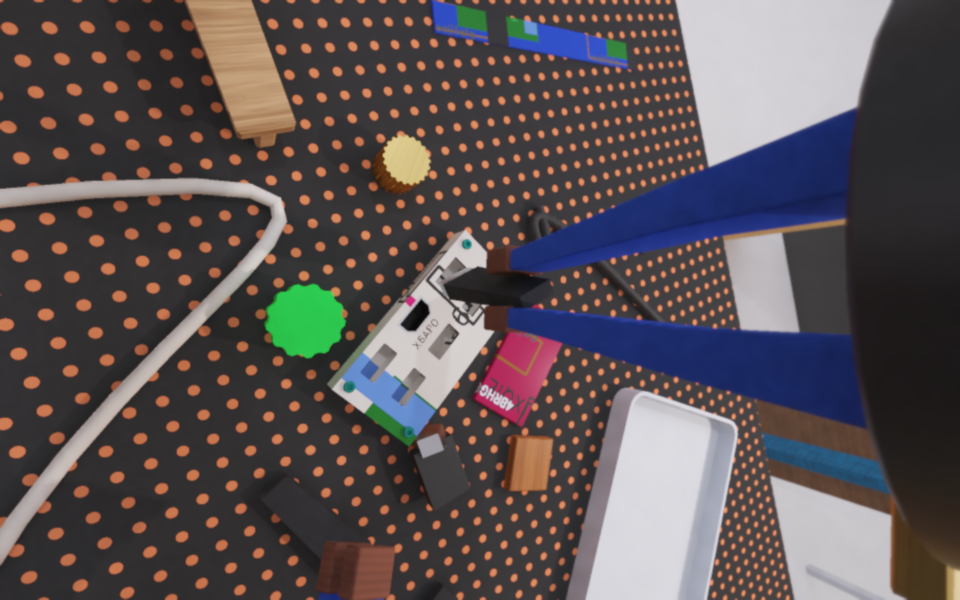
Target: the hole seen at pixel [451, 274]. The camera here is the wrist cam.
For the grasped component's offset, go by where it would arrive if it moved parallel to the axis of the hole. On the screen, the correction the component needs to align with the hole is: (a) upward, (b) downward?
(a) upward
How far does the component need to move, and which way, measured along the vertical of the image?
4 mm toward the top
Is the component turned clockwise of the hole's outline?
Yes.
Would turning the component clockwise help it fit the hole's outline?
No.
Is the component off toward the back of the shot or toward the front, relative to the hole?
Toward the front
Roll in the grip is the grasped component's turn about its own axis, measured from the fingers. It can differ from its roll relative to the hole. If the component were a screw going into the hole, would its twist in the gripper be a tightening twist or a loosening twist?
It would be a loosening twist of 31 degrees.
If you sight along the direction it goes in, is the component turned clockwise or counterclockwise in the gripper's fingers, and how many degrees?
Counterclockwise, 31 degrees
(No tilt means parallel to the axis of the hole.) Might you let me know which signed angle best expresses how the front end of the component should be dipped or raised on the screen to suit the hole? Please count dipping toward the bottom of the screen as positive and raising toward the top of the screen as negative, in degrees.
+7°
